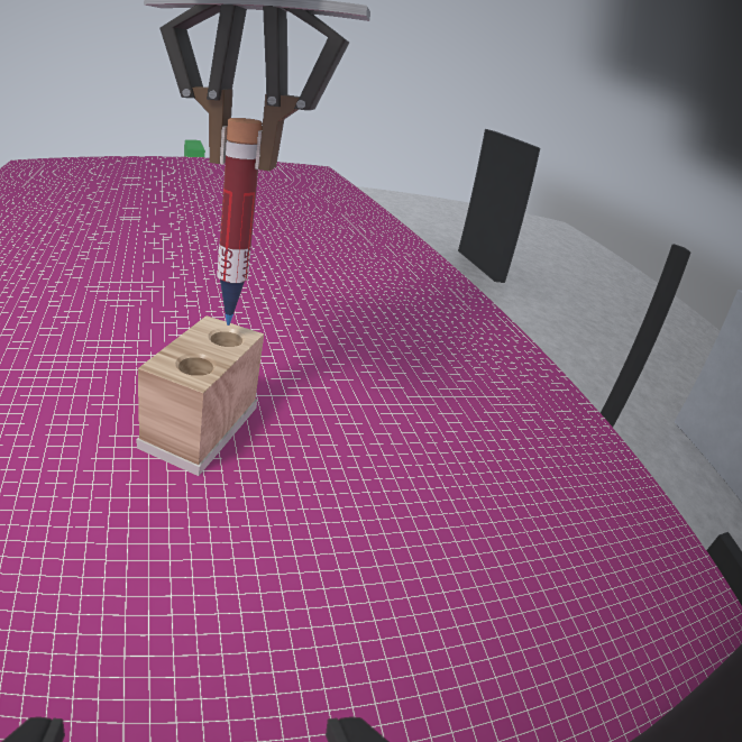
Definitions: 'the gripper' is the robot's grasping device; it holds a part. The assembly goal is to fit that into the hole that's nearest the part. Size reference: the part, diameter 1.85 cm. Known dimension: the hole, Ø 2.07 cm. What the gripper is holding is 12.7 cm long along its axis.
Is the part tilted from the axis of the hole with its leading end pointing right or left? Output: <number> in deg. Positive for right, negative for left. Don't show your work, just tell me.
0
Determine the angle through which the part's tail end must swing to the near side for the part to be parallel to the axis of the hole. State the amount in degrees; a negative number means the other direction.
0
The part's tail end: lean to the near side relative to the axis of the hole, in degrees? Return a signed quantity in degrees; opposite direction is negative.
0
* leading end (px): x=228, y=324
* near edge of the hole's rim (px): x=226, y=345
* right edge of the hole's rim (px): x=242, y=338
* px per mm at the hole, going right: 1.6
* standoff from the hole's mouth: 9.2 mm
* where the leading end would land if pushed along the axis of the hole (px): x=227, y=337
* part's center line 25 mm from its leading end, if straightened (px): x=231, y=288
